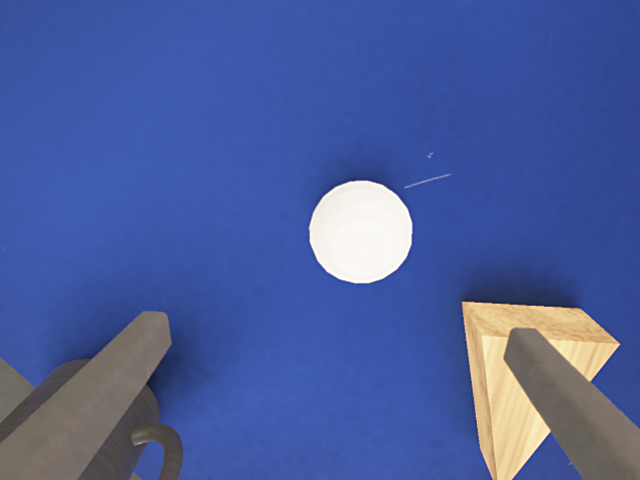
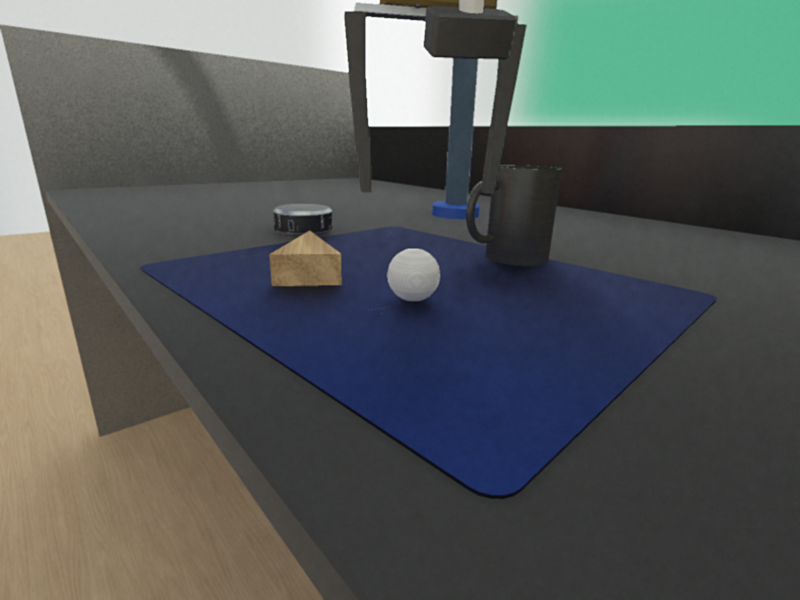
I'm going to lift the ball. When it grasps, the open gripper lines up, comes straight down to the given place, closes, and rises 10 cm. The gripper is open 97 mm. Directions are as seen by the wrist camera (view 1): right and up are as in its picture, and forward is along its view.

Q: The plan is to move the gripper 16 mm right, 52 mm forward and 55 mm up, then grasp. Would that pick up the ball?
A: No

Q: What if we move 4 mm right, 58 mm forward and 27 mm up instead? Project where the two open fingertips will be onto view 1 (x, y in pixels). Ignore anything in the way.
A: (229, 239) and (449, 247)

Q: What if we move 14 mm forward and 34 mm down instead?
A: (186, 423) and (484, 438)

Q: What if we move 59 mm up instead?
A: (169, 128) and (506, 139)

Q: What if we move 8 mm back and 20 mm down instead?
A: (156, 411) and (522, 429)
